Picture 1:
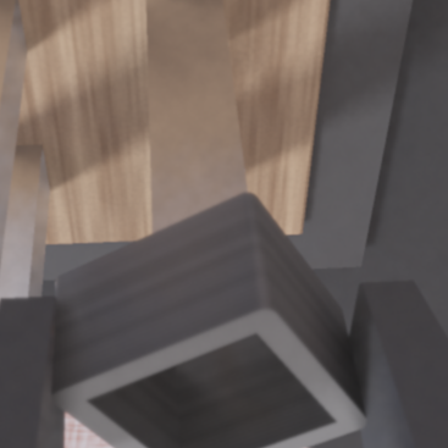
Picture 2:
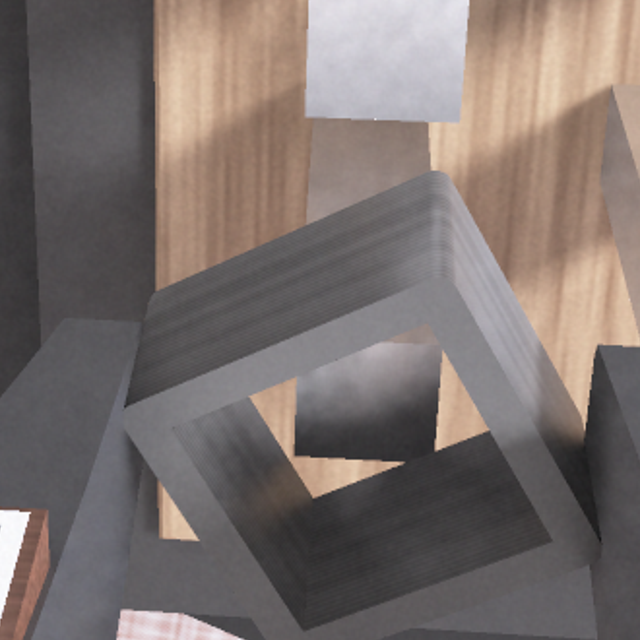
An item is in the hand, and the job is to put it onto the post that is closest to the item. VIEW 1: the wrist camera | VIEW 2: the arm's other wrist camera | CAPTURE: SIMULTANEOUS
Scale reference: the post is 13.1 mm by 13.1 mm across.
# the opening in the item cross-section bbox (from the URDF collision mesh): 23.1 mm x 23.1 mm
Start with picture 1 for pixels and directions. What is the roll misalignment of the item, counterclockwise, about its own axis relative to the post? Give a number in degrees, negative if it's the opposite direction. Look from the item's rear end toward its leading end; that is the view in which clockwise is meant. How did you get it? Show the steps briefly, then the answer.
Across its leading end, its midline runs from (113, 333) to (302, 254)
Matched to the post, that would run from (96, 301) to (311, 289)
So it's rolled about 30° counterclockwise
=> +30

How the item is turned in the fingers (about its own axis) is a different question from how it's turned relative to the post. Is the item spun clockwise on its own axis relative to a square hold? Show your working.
Across its leading end, its midline runs from (113, 333) to (302, 254)
Square in the fingers, that would run from (96, 301) to (311, 289)
So it's rolled about 30° counterclockwise
=> no

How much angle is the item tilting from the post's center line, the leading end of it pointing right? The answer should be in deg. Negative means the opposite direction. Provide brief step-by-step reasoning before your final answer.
Leading end at (204, 295)
10 mm back along its center line: (210, 354)
If it were straight, that would be at (209, 354)
The difference has a component of 1.3 px right
At about 7.67 px/mm, that's 1.3 / 7.67 = 0.2 mm
Its rear end leans asin(0.2 / 10) = 1° that way, so its leading end points left
=> -1

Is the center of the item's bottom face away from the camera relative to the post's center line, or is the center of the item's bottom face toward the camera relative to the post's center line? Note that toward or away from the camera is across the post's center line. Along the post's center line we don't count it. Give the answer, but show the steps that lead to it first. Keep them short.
Picture 1: leading end at (204, 295), post at (202, 270)
Picture 2: leading end at (366, 360), post at (366, 401)
Let g be the gap along the axis, d the offset away from picture 1's camera, and s the offset to the right in picture 1
s ≈ 0.0 mm
In picture 1 it looks 3.5 mm out along the axis: 0.75 g + 0.66 d = 3.5
In picture 2 it looks -3.7 mm out along the axis: 0.56 g - 0.83 d + 0.01 s = -3.7
Solving: g = 0.5 mm, d = 4.8 mm
=> away

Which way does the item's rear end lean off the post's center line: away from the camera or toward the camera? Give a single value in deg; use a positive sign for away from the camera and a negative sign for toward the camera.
0
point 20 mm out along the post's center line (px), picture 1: (212, 395)
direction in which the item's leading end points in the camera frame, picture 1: [-0.08, -0.72, 0.69]
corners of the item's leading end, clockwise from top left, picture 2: (143, 295), (443, 163), (587, 426), (298, 536)
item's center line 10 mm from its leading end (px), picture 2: (364, 424)
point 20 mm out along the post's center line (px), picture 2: (366, 540)
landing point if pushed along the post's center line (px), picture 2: (366, 357)
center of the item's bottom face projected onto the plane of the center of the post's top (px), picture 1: (204, 292)

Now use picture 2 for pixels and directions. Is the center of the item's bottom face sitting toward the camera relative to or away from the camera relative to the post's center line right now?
toward
